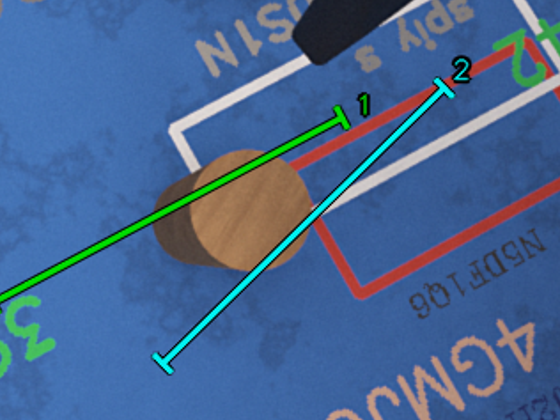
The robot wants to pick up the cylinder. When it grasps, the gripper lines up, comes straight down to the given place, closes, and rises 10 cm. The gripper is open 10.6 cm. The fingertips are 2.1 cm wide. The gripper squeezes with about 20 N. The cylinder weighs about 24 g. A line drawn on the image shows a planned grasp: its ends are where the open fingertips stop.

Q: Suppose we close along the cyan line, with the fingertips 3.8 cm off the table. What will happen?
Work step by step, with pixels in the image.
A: Open fingertips: (162, 363) and (444, 88)
Way in: clear.
The fingers overlap it by 3.3 cm from their tips.
They meet a corner or a slope.
That's too steep for friction to hold.
Answer: It slips out as the fingers close.
